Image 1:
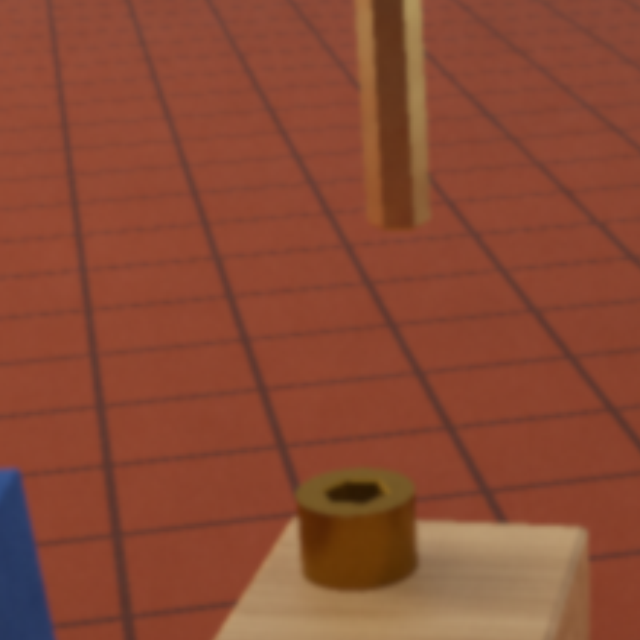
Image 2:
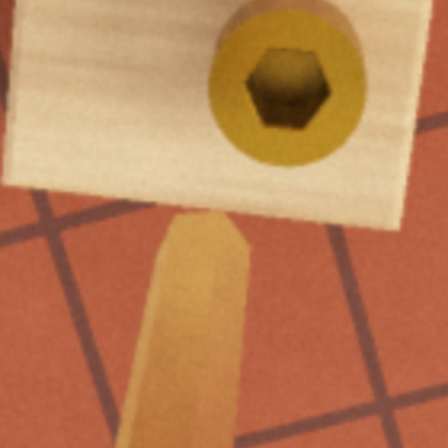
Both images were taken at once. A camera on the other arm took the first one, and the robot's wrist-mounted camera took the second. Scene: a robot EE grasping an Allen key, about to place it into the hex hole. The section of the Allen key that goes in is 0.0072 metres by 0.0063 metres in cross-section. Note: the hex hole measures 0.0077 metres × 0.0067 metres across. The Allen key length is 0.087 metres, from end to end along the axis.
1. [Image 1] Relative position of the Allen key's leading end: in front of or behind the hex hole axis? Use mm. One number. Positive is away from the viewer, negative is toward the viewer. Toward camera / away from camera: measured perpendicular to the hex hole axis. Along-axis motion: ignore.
4.8
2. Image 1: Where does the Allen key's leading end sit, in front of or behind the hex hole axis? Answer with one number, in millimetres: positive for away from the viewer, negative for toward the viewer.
4.8
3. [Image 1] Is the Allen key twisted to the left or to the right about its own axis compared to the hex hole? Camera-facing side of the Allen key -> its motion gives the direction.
right
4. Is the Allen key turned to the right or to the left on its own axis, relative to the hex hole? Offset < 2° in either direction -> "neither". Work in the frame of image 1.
right
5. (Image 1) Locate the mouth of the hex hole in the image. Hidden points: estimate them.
x=355, y=491
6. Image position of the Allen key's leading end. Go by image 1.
x=399, y=224
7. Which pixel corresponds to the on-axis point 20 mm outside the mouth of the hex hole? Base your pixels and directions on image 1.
x=345, y=329
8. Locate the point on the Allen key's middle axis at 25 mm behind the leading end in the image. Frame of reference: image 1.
x=388, y=6
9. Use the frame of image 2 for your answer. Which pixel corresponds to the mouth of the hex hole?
x=287, y=89
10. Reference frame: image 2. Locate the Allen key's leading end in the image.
x=203, y=250
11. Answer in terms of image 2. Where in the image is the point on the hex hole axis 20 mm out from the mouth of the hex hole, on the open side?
x=284, y=144
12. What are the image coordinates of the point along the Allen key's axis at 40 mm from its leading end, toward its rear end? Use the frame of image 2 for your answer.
x=175, y=438
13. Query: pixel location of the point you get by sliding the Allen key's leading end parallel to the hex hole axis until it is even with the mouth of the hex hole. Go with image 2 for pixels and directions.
x=219, y=151
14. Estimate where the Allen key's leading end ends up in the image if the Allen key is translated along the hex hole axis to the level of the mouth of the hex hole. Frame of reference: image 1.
x=411, y=472
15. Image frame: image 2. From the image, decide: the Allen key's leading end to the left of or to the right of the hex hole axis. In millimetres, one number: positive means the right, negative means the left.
-6.1
